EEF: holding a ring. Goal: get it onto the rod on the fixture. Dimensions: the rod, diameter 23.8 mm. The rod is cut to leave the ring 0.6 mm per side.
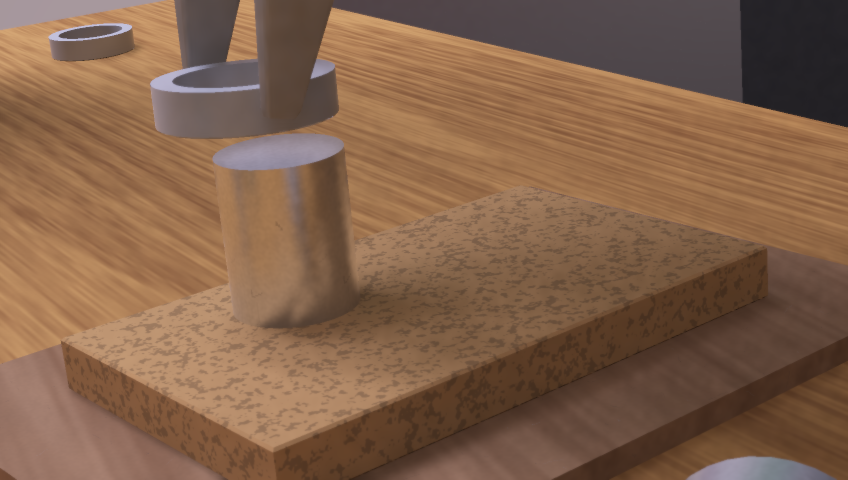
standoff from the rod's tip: 6.9 mm
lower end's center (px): [248, 118]

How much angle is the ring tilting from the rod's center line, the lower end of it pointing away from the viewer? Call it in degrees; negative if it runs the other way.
-3

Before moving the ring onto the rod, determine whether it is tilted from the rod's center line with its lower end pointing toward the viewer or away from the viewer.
toward
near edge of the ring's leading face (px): [249, 137]
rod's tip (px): [278, 151]

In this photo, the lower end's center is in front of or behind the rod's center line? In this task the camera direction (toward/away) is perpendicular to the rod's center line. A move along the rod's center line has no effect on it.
in front

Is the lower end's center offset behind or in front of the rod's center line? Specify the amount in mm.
1.1 mm in front
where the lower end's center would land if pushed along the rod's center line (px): [252, 155]
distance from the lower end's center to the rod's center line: 4.8 mm
